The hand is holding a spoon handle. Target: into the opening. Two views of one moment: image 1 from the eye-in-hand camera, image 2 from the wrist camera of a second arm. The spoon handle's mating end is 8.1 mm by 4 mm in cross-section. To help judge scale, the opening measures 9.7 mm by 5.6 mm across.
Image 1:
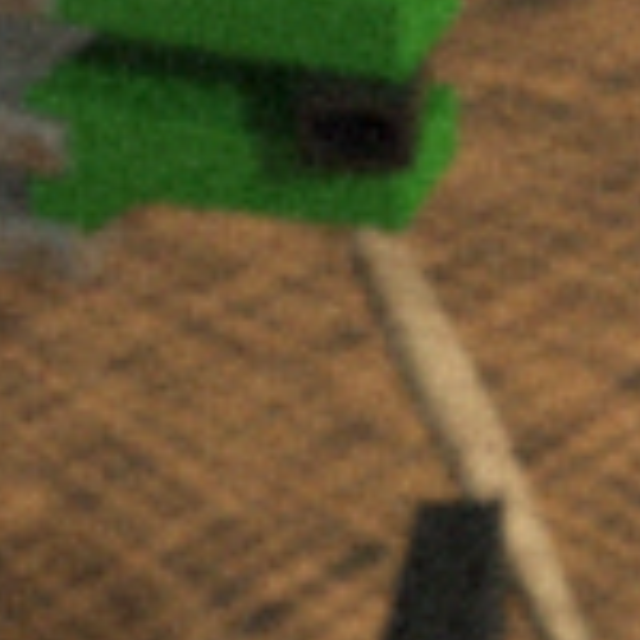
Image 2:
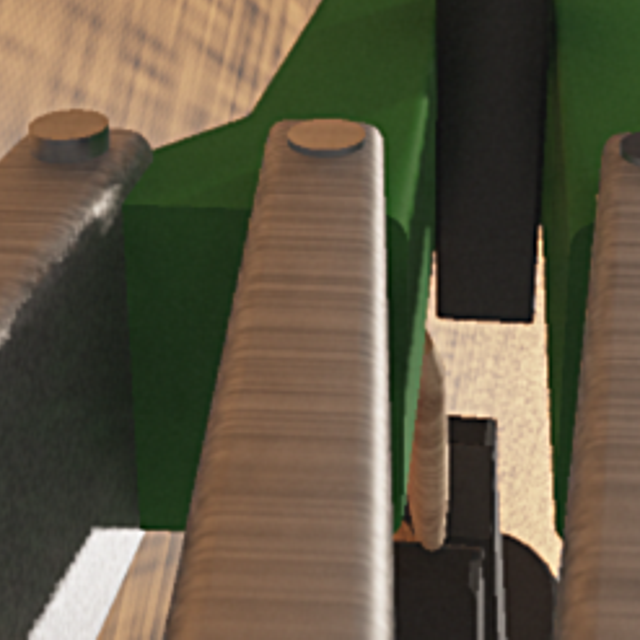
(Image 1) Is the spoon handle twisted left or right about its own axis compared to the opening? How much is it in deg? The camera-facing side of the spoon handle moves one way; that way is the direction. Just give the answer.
29.9 degrees right
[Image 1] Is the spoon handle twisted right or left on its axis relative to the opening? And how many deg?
29.9 degrees right
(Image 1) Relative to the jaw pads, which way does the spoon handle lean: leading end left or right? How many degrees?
18.7 degrees left
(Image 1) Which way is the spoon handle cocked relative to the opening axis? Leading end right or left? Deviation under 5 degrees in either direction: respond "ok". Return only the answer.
left
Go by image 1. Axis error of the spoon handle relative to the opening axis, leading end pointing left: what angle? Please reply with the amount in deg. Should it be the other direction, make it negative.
18.4
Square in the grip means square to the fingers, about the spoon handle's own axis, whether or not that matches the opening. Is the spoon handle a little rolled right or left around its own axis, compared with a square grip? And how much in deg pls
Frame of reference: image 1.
32.2 degrees right
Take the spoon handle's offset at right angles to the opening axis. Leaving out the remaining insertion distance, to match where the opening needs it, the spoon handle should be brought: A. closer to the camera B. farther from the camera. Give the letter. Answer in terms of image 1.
A
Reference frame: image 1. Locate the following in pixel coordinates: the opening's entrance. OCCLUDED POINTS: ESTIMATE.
(355, 136)
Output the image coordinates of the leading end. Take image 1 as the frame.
(372, 242)
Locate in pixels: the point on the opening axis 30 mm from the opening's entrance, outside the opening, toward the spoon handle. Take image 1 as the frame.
(322, 270)
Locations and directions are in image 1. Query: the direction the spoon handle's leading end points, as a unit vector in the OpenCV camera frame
[-0.32, -0.53, 0.79]
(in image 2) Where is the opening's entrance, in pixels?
(488, 275)
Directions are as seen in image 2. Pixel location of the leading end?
(415, 334)
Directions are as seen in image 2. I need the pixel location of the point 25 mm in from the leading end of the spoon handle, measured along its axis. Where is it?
(422, 434)
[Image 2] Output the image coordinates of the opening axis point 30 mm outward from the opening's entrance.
(482, 489)
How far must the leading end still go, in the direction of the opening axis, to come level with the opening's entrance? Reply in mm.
10.9 mm
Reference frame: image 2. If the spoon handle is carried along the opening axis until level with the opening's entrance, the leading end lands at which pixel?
(415, 251)
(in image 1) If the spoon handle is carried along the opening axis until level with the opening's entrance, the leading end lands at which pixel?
(382, 195)
